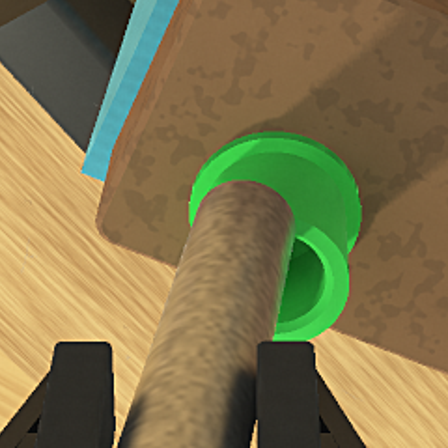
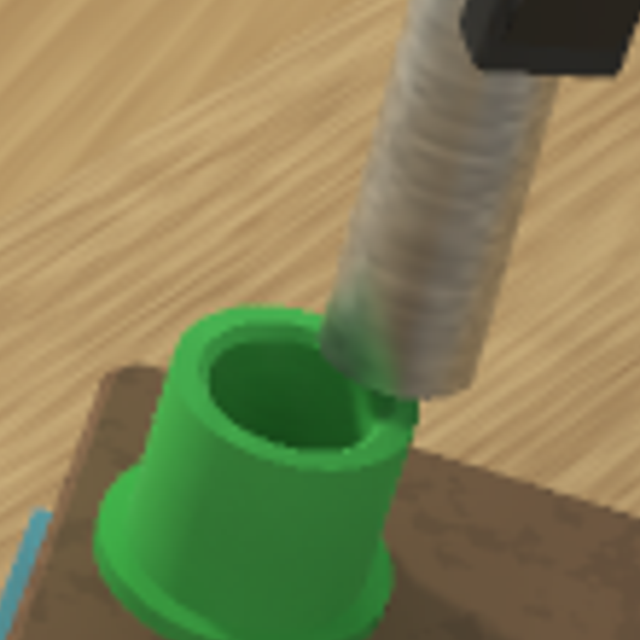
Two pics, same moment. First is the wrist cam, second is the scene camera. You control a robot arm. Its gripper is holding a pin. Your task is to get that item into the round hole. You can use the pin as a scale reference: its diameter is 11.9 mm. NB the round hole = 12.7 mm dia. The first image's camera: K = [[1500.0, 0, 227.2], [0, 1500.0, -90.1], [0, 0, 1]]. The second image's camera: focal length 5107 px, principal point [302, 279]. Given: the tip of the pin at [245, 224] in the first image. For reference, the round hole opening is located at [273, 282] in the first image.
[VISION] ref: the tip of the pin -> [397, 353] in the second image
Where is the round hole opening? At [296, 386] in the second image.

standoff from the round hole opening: 0.8 mm
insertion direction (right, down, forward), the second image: [-0.24, 0.77, 0.59]
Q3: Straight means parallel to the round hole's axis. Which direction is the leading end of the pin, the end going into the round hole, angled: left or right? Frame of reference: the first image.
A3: right
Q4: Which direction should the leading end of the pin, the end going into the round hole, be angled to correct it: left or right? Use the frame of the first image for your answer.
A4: left
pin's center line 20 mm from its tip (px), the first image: [218, 321]
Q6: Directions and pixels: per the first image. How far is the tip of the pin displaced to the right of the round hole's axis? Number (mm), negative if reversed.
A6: -3.6
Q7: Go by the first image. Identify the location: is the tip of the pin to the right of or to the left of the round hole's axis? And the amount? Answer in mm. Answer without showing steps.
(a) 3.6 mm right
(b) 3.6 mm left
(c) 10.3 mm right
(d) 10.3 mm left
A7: b
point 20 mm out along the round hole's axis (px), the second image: [363, 168]
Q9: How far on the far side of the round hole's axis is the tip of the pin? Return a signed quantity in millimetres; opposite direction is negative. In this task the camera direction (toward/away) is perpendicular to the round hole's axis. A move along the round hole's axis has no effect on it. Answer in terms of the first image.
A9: -8.2
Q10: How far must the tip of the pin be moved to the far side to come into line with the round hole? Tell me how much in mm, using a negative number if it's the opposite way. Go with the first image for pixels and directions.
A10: 8.2
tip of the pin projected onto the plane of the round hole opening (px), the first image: [245, 221]
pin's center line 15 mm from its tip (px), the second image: [445, 180]
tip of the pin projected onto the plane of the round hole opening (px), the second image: [394, 362]
